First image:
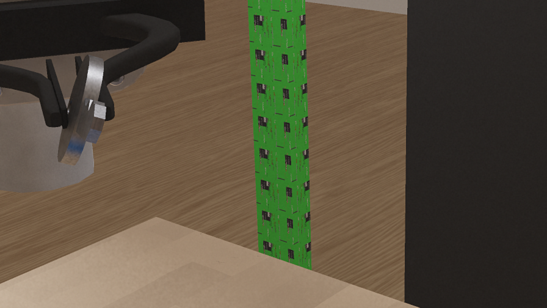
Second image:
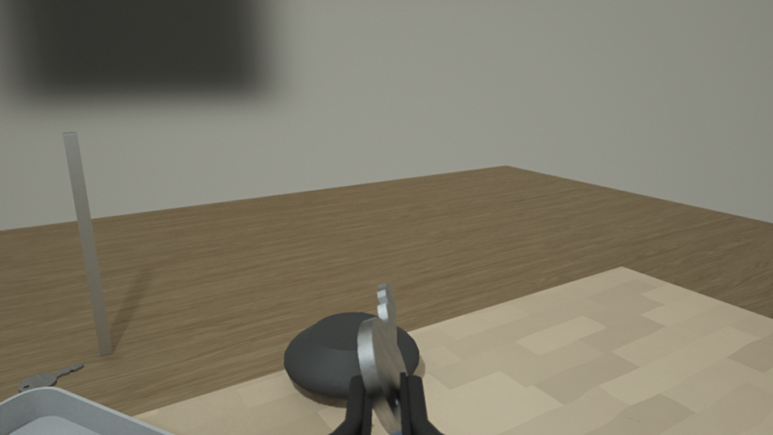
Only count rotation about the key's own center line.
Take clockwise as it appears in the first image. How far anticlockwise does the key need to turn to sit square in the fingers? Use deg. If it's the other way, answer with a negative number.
22

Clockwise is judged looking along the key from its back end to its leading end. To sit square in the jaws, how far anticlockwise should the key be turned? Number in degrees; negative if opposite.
-22

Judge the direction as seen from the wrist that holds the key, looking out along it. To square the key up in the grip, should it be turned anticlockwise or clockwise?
Clockwise
